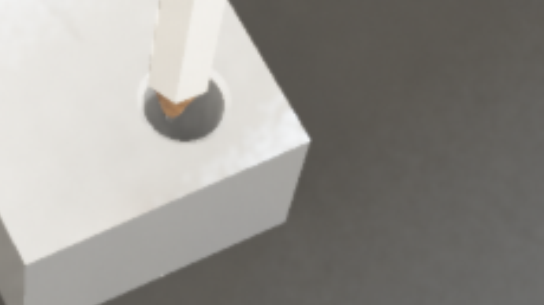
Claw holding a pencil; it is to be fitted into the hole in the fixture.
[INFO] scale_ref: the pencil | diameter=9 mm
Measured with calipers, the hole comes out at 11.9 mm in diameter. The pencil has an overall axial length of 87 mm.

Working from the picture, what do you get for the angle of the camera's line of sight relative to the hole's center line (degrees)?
27°
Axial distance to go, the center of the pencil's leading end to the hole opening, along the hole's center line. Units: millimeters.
11.6 mm
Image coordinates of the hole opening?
[184, 101]
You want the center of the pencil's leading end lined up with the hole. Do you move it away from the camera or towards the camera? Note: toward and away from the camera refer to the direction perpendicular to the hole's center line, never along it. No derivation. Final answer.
Away
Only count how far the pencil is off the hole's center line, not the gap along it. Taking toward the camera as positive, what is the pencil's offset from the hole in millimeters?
8.9 mm
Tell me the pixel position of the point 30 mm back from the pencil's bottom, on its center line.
[189, 13]
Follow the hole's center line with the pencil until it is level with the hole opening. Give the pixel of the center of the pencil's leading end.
[163, 154]
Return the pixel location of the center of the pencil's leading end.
[169, 119]
